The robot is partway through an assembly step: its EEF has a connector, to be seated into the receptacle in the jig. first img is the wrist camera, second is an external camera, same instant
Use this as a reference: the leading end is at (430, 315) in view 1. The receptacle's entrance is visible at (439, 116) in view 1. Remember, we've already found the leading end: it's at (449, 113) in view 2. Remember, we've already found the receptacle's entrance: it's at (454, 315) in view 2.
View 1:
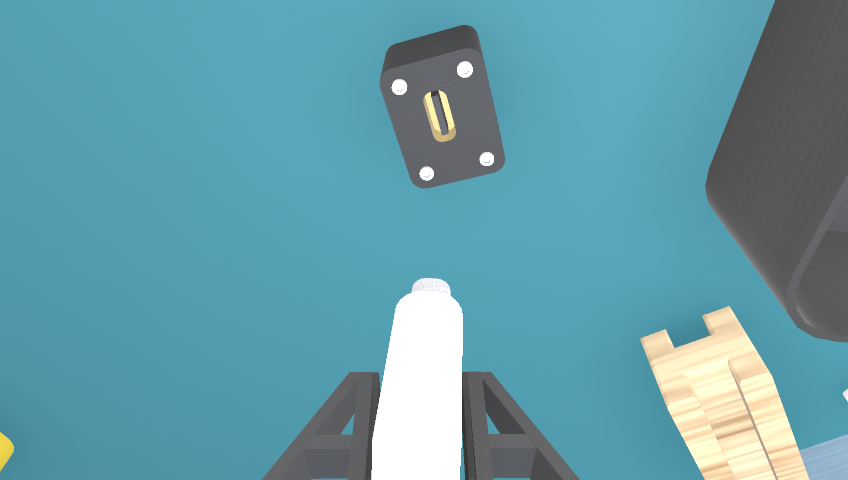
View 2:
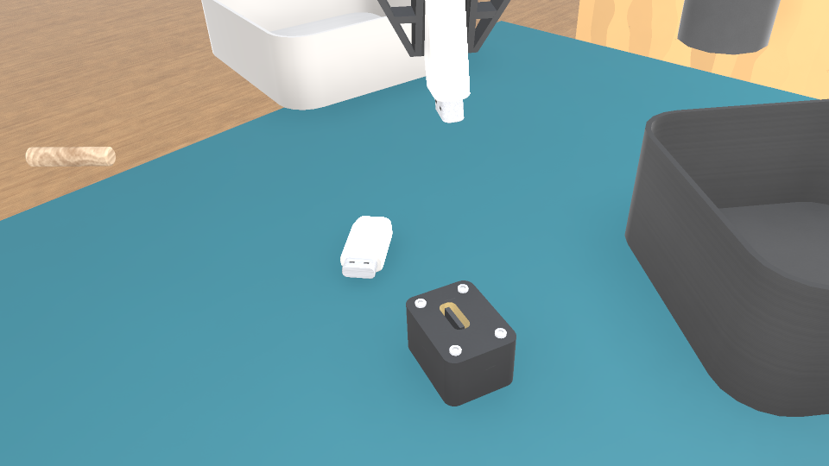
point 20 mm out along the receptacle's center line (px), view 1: (440, 147)
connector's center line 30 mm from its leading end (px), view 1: (418, 451)
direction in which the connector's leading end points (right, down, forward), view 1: [0.06, -0.49, 0.87]
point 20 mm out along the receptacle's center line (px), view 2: (454, 275)
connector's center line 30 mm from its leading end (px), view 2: (442, 14)
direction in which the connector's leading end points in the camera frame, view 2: [0.09, 0.86, 0.50]
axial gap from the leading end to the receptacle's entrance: 0.0851 m
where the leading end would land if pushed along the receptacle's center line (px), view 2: (449, 317)
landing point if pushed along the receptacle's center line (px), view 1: (433, 118)

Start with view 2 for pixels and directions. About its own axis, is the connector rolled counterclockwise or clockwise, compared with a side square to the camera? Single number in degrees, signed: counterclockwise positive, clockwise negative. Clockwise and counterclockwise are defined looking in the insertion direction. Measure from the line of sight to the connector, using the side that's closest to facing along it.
10.6

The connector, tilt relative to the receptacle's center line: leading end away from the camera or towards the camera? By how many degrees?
towards, 5.1°

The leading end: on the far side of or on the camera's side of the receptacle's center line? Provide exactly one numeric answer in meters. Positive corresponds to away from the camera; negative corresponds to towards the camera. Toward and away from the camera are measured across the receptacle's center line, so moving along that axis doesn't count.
-0.0009

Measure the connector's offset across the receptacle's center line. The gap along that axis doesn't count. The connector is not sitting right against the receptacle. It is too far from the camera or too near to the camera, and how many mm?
Too near to the camera, by 0.9 mm.

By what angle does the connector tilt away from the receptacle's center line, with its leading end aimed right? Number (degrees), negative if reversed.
3.8

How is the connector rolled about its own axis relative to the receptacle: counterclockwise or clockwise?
clockwise

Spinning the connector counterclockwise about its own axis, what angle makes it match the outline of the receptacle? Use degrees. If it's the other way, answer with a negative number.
15.9
